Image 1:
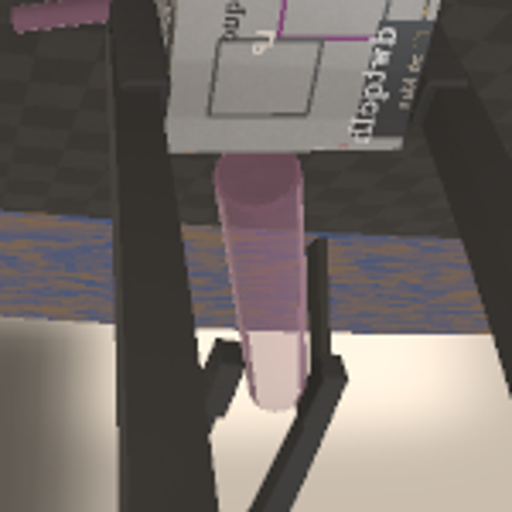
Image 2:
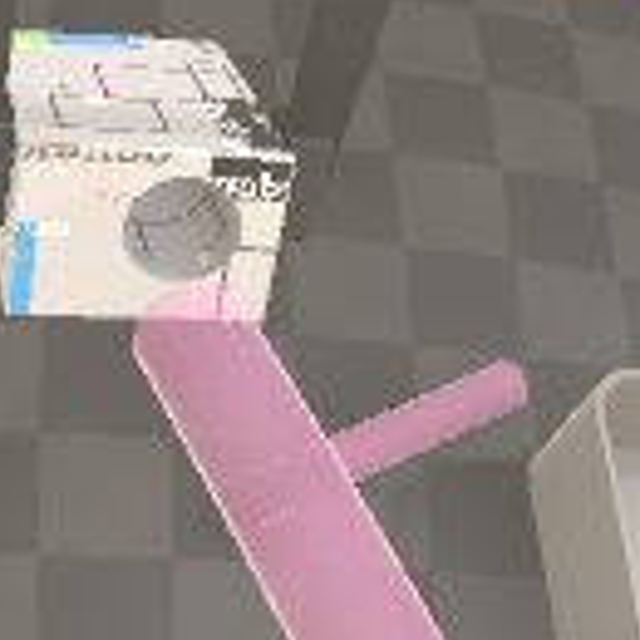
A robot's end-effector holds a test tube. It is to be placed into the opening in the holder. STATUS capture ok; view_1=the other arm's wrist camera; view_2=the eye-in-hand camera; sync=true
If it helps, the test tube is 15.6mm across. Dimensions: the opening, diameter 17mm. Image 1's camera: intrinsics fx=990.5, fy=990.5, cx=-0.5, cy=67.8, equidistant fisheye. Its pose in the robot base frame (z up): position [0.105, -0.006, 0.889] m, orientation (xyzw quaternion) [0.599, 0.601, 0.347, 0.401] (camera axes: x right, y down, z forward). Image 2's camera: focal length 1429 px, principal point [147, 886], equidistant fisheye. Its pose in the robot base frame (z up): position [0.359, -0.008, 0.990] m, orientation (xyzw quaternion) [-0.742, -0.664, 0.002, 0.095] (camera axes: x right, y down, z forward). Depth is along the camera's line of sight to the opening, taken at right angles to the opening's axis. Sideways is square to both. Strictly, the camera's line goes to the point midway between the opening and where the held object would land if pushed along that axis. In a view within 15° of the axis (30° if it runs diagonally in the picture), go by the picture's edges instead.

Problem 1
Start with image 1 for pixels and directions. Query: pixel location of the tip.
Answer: [257, 171]
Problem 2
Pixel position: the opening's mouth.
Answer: [294, 104]
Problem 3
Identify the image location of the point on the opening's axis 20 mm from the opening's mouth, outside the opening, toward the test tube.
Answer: [274, 199]
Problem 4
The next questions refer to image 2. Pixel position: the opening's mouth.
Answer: [182, 230]
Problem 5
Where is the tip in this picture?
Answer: [184, 322]
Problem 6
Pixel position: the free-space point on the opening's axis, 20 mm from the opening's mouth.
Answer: [211, 297]
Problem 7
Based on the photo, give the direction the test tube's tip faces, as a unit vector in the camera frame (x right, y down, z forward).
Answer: [-0.38, -0.87, 0.31]
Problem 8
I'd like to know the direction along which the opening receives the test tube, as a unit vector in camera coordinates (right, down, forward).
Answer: [-0.17, -0.78, 0.60]
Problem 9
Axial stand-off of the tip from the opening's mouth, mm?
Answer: 17.9 mm
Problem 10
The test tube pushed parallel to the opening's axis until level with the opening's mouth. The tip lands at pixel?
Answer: [161, 261]
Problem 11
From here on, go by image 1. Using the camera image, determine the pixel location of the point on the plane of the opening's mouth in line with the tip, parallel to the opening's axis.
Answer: [273, 86]
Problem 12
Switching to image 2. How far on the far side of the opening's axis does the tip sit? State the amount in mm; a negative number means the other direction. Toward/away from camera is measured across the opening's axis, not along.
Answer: 3.4
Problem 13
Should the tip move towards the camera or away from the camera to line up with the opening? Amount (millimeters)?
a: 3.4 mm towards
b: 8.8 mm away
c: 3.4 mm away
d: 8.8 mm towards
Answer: a
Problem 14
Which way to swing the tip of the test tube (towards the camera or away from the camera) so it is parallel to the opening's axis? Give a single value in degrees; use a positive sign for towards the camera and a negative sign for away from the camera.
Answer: -21
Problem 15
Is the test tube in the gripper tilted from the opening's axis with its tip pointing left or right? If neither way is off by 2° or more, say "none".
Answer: Left
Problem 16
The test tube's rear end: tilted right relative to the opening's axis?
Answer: Yes
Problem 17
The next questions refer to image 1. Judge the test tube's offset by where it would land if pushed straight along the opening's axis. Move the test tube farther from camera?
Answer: No
